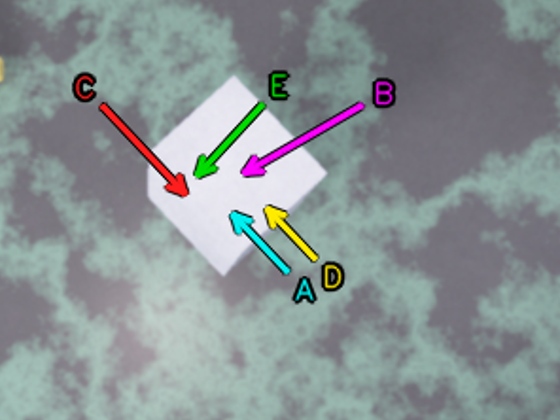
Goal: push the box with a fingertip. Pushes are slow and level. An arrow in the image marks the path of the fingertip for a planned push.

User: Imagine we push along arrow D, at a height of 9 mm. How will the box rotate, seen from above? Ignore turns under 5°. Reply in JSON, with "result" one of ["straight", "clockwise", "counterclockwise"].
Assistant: {"result": "counterclockwise"}
